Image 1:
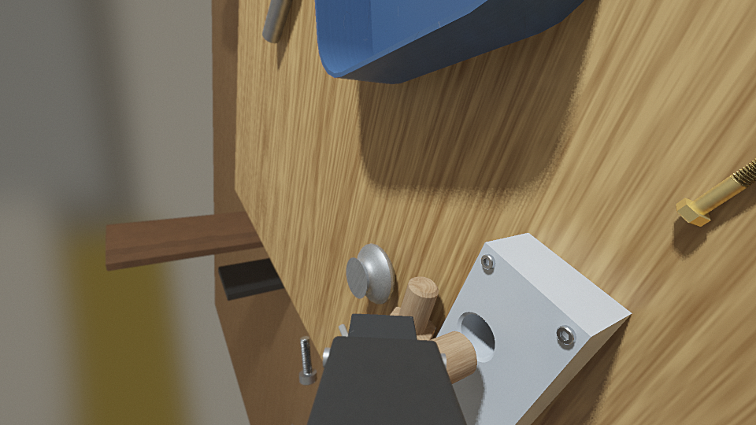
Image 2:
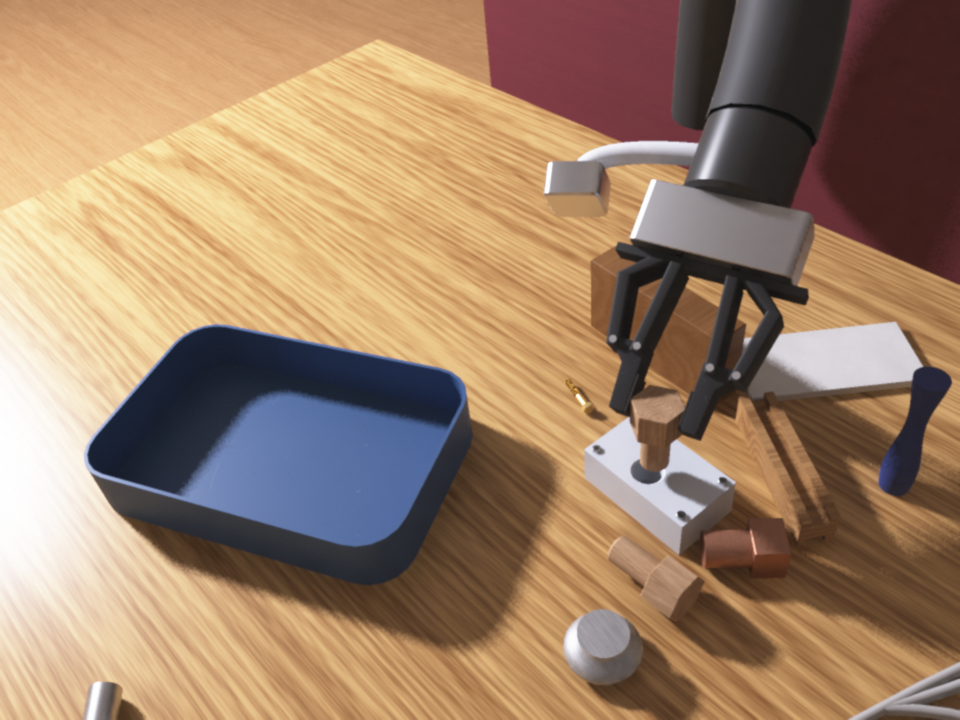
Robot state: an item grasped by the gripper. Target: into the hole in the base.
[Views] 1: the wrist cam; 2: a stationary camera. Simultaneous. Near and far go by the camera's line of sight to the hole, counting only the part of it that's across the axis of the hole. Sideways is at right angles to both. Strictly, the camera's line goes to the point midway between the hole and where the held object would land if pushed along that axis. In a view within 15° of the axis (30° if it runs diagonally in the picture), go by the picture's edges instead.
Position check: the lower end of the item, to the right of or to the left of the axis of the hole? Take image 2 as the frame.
Right
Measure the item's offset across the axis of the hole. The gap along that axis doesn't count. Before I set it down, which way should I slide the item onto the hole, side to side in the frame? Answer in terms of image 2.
Left
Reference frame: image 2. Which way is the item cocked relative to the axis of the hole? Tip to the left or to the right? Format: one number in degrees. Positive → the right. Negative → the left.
0
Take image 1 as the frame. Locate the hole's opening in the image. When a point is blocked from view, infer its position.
(475, 336)
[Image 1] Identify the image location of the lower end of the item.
(463, 351)
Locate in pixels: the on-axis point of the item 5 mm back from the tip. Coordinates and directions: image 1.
(454, 355)
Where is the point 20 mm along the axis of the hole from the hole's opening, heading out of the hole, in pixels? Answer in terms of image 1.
(440, 351)
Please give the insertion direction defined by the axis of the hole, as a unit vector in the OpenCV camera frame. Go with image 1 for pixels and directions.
[0.83, -0.10, 0.55]
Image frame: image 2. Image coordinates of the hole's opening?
(647, 471)
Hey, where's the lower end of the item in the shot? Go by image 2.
(654, 462)
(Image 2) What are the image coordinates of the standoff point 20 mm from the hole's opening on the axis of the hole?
(649, 450)
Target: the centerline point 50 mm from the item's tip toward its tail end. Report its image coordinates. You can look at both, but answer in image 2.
(658, 406)
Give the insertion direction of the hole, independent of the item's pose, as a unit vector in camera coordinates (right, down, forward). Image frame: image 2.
[0.09, 0.72, 0.69]
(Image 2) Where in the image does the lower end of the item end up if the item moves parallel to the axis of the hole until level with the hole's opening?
(653, 470)
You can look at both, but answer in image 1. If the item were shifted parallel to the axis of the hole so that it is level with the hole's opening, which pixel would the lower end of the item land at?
(477, 345)
